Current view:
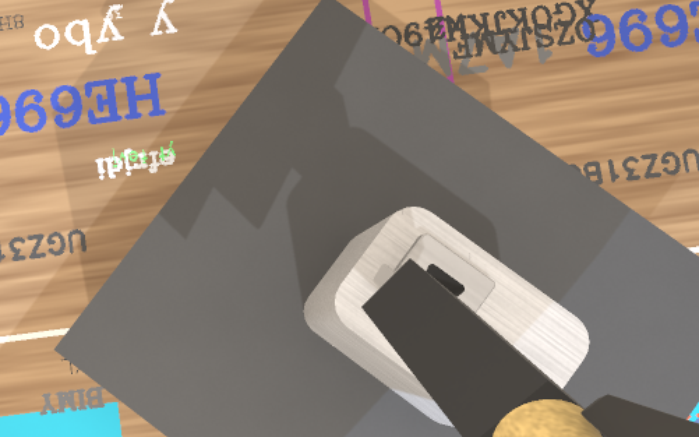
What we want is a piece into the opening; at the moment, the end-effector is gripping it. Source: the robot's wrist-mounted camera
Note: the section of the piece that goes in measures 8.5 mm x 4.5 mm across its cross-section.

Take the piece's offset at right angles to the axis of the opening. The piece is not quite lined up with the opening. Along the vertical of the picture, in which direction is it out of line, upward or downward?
Upward
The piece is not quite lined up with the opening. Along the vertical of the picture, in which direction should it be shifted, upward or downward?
Downward
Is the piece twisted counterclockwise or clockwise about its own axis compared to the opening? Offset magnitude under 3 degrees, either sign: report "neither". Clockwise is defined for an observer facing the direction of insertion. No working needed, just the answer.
neither
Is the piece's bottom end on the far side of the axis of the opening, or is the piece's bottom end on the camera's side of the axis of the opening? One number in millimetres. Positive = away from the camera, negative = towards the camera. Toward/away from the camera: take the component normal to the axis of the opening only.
-11.8
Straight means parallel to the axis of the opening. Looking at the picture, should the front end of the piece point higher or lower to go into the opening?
lower
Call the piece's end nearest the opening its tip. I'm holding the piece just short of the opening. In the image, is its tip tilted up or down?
Up
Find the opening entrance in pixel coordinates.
(441, 284)
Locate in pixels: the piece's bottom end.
(386, 277)
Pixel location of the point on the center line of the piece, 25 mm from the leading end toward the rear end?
(437, 330)
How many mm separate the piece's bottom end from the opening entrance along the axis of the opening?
1.7 mm
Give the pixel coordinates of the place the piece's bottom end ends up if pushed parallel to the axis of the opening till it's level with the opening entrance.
(383, 278)
